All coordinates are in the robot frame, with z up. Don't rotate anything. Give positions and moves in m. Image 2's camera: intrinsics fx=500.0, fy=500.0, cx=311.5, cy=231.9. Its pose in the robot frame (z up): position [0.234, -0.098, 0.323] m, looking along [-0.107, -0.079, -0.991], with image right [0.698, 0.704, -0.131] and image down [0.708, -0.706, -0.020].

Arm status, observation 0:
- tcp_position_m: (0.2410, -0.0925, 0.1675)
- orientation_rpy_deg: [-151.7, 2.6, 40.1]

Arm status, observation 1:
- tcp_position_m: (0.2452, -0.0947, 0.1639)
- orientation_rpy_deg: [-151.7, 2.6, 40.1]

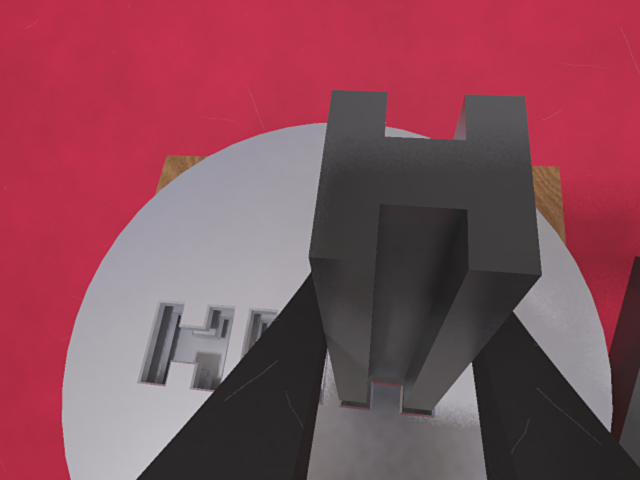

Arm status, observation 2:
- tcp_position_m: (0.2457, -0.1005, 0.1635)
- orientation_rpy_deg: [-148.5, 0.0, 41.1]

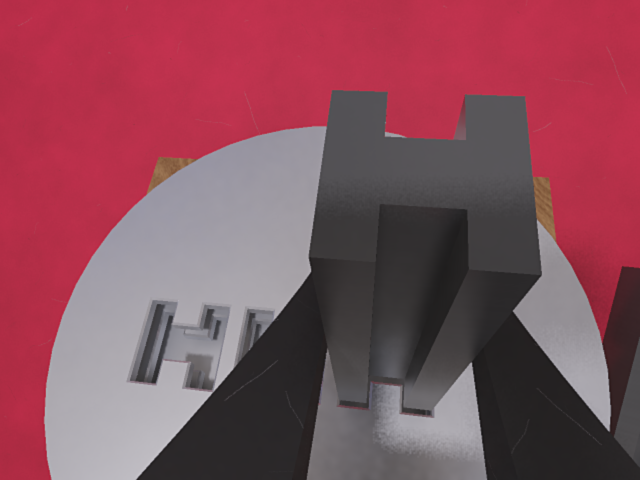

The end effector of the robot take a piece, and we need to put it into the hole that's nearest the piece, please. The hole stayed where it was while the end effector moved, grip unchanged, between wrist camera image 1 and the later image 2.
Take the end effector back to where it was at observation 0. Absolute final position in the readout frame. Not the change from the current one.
(0.2410, -0.0925, 0.1675)

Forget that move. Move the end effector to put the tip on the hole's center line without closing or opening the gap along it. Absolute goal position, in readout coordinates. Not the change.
(0.2461, -0.1002, 0.1635)

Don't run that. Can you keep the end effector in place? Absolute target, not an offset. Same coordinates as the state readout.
(0.2457, -0.1005, 0.1635)
